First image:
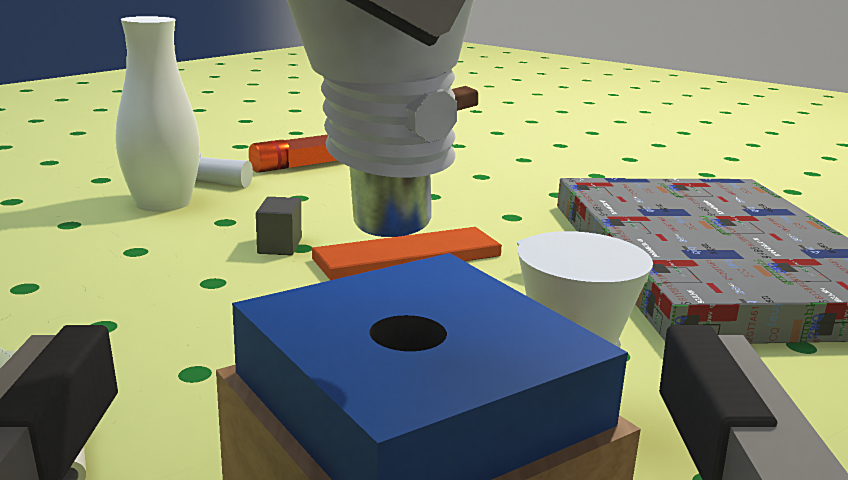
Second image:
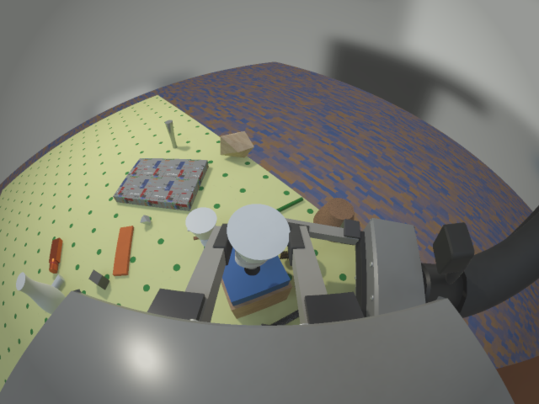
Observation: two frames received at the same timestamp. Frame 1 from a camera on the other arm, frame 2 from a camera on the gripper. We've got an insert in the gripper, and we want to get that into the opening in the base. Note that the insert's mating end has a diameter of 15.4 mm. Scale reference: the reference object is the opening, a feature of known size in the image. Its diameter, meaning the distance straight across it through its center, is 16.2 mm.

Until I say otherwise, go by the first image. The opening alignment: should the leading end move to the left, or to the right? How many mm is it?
Right, 3.8 mm
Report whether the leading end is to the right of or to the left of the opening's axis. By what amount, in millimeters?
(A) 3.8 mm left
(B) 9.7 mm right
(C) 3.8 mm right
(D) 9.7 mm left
A
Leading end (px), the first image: (392, 219)
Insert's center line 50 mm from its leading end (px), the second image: (257, 236)
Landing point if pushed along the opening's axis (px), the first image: (389, 333)
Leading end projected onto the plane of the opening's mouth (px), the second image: (252, 271)
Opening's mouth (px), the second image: (252, 268)
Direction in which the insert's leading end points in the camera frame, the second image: [-0.16, 0.58, 0.80]
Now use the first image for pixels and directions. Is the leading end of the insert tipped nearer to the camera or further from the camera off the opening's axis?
Further
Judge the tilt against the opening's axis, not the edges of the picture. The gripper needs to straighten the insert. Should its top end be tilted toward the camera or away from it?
away
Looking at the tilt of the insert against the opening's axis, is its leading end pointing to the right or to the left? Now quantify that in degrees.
Right, 3.7 degrees
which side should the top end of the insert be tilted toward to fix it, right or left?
right
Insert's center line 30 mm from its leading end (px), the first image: (385, 70)
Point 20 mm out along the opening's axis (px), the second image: (251, 259)
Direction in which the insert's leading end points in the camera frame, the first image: [0.03, 0.88, 0.48]
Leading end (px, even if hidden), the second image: (251, 261)
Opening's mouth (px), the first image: (408, 332)
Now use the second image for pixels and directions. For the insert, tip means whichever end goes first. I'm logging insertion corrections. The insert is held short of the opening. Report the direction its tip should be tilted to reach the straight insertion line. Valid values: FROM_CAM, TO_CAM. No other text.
TO_CAM
